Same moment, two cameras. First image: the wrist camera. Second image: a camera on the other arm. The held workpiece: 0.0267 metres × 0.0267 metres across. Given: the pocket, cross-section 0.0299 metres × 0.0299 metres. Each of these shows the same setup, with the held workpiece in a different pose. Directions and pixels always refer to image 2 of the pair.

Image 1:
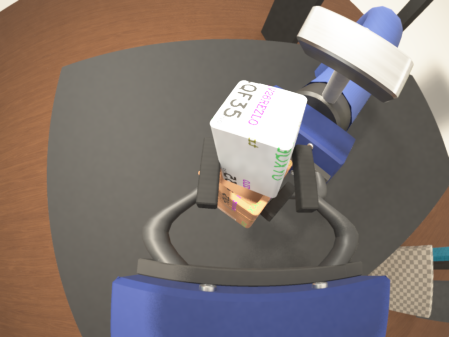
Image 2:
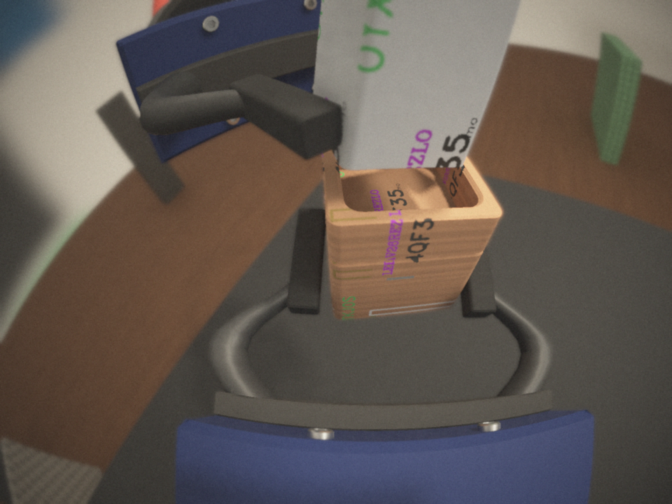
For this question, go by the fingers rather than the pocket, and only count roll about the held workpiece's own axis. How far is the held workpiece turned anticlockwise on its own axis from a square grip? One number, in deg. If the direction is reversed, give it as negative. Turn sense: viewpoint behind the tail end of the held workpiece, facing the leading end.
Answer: -23
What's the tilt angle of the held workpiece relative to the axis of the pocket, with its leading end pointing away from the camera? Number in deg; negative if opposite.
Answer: -2
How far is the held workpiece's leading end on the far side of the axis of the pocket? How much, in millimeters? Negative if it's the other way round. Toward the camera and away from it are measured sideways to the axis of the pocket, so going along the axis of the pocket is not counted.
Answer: -1.8

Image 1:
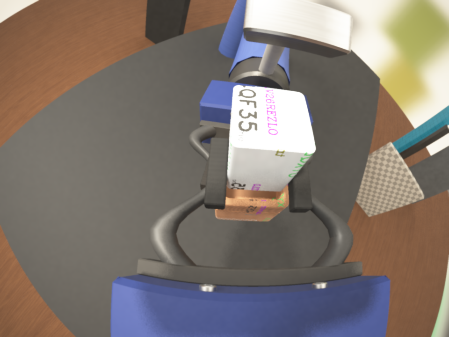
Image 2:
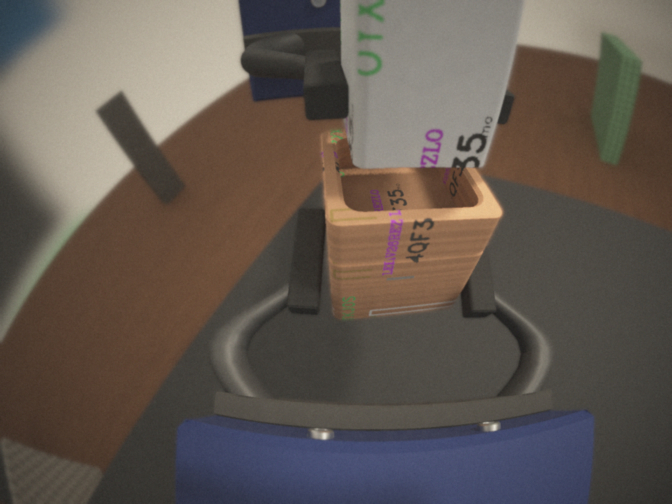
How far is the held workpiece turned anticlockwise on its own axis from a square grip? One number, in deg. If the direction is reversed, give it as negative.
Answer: 0
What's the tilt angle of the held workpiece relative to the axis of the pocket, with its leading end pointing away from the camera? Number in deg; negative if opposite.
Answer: 0
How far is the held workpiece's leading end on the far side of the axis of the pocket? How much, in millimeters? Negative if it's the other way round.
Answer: 0.0

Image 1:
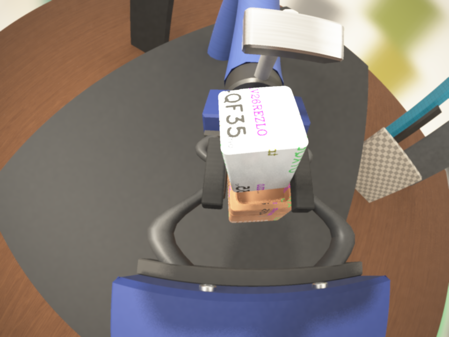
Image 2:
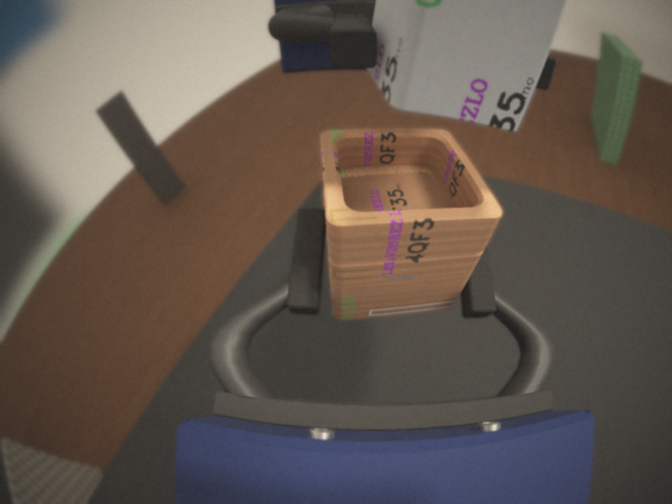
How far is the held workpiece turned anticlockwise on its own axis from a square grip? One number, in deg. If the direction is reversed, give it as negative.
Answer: 7
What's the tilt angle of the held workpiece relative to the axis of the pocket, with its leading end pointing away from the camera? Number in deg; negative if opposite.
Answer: -2
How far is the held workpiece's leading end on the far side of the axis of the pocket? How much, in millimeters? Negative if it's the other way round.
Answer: 2.3

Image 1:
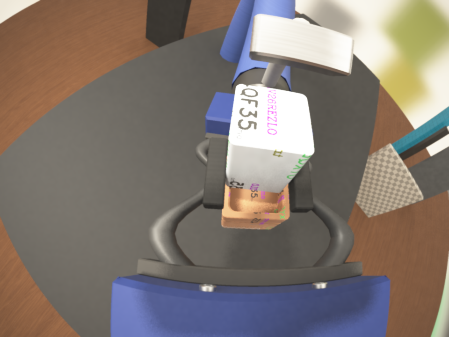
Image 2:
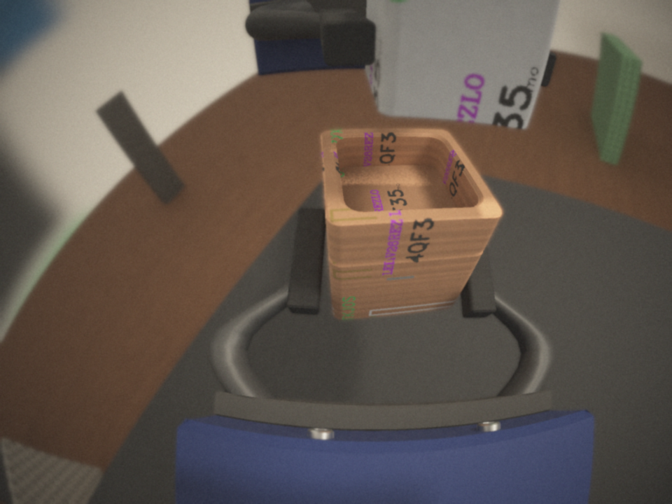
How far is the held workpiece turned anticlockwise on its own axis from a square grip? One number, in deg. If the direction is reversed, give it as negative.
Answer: -4
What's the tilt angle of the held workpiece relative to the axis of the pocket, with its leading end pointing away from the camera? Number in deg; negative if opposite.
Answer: 0
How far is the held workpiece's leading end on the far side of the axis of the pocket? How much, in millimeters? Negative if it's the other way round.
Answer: -2.0

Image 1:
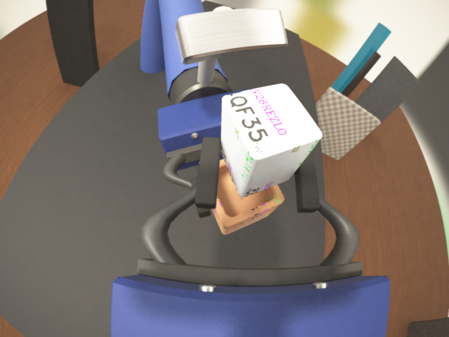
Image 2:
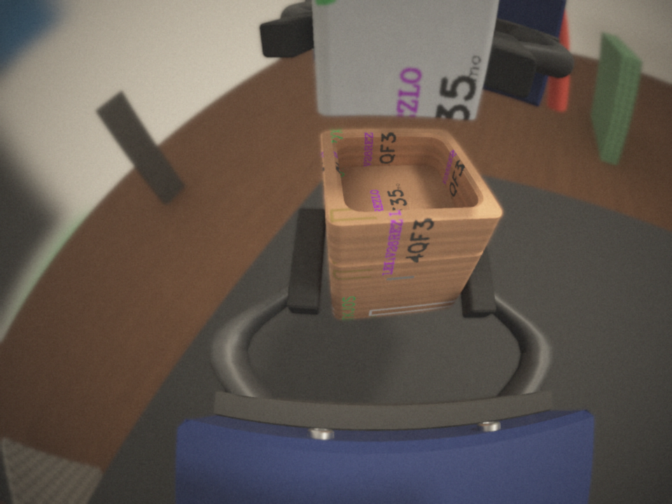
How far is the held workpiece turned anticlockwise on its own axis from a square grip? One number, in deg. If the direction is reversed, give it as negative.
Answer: 25
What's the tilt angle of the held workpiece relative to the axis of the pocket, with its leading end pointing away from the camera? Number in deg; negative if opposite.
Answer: 0
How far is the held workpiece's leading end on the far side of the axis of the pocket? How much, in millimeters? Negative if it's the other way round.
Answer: -2.6

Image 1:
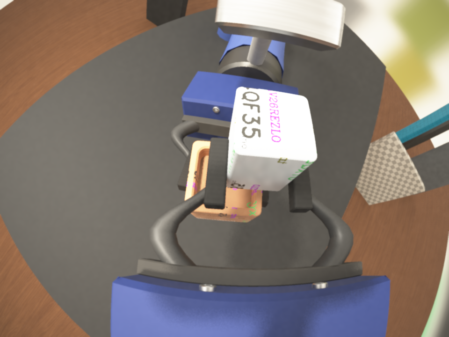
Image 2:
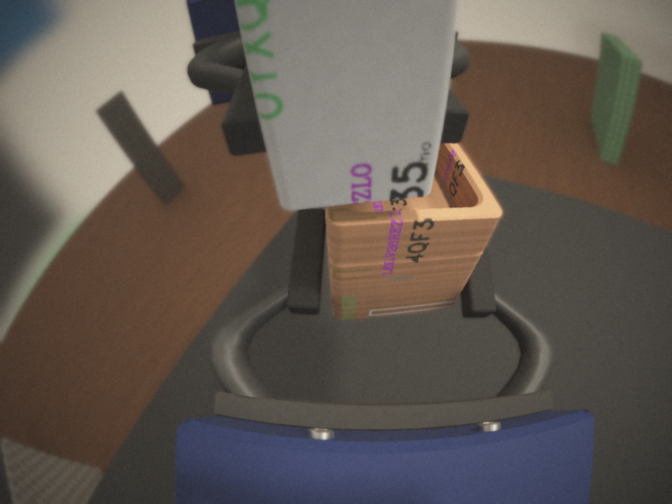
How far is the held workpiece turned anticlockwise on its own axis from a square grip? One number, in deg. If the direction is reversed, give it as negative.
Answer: 0
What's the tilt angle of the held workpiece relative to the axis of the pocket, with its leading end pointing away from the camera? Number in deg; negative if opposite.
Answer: 2
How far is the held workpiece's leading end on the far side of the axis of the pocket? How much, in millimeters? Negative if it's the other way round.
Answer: -8.9
